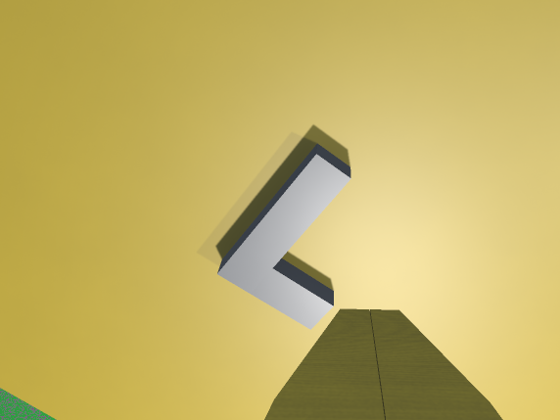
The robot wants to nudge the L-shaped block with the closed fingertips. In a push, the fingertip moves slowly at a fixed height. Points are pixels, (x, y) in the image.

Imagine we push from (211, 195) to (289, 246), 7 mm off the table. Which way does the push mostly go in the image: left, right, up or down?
right

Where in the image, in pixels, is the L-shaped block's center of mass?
(285, 245)

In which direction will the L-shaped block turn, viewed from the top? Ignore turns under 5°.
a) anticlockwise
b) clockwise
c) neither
c
